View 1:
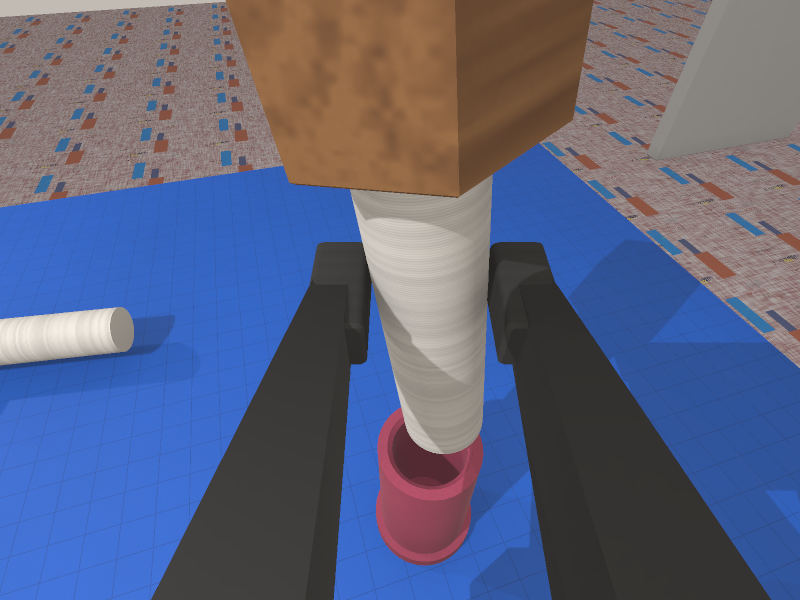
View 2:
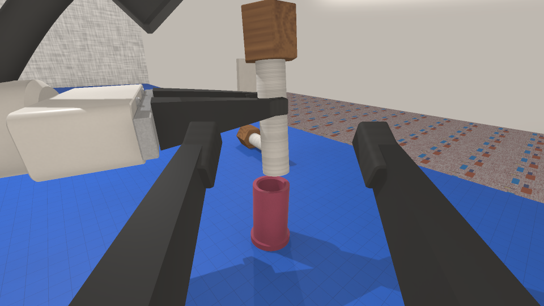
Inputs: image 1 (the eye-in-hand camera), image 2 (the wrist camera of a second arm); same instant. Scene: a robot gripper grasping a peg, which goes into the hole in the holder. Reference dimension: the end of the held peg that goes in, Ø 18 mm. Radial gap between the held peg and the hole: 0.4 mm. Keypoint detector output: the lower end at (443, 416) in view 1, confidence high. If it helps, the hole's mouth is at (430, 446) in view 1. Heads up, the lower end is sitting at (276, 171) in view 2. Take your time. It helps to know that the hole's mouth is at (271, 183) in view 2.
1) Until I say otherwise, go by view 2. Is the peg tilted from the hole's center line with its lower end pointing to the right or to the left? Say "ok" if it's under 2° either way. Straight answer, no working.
right
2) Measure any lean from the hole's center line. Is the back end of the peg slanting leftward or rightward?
It slants leftward.
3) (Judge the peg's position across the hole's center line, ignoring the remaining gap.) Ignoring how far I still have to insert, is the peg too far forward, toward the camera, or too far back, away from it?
It's too far forward.
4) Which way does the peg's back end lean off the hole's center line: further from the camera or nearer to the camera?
further
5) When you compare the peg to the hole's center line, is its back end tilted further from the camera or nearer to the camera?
further
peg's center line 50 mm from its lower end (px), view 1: (427, 256)
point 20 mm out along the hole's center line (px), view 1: (434, 402)
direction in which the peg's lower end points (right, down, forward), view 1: [0.12, 0.67, 0.73]
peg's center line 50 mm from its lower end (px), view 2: (272, 96)
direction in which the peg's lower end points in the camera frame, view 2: [0.05, 0.96, 0.28]
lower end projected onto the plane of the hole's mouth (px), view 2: (275, 184)
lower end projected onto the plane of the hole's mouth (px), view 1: (440, 437)
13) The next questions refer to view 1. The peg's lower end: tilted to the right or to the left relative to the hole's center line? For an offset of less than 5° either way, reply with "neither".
right
